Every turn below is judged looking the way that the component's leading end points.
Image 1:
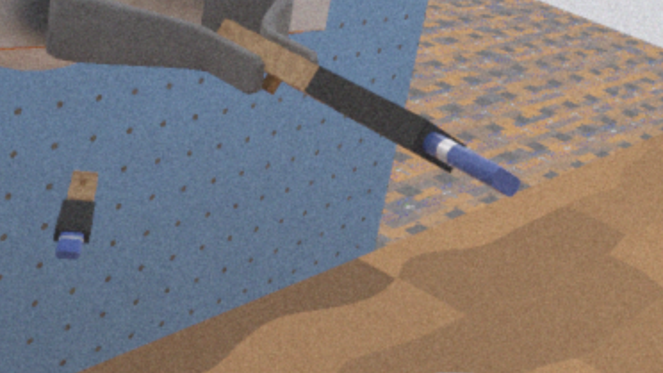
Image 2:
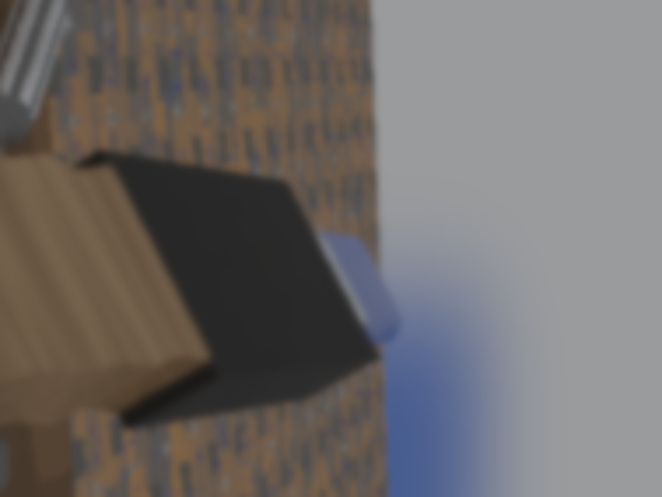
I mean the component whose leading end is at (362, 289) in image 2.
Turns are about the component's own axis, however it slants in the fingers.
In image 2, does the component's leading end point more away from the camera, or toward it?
Away

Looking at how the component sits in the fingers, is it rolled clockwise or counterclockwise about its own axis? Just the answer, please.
Counterclockwise
